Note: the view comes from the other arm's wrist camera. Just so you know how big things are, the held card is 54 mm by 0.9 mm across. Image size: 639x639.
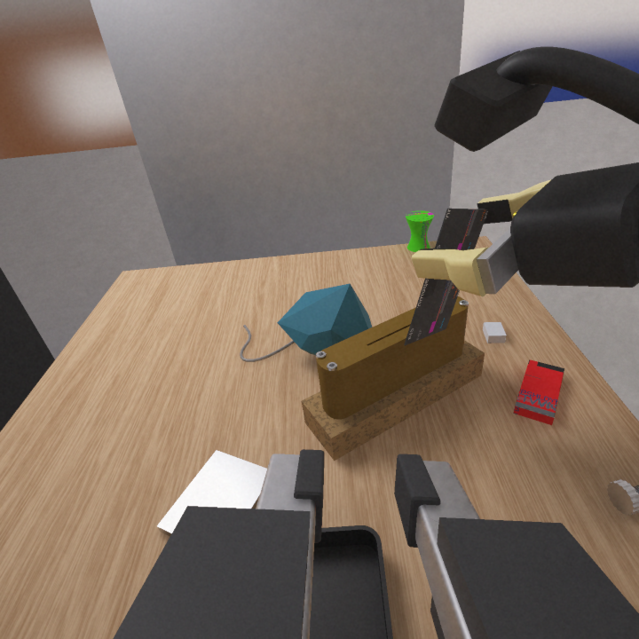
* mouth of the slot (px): (397, 330)
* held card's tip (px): (426, 336)
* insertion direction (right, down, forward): [0.09, 0.82, 0.57]
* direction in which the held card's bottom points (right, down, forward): [-0.20, 0.89, 0.40]
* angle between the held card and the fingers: 68.8 degrees
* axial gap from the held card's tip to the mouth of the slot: 10.4 mm
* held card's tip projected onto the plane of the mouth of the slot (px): (425, 348)
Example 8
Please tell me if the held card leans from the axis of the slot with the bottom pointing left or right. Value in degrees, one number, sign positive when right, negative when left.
-14.7
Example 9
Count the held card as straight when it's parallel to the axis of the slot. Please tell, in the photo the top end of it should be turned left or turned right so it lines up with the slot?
left
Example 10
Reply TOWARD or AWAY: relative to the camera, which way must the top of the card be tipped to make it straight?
TOWARD
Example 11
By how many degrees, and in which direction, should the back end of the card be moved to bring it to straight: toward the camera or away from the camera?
13.5°, toward the camera
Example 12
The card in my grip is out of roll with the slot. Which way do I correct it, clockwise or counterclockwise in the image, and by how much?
Clockwise, by 14.6°.
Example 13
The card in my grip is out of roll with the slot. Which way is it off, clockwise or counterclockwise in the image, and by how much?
Counterclockwise, by 14.6°.
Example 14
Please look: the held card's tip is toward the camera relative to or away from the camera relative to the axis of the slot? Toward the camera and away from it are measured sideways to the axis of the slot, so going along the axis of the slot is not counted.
toward
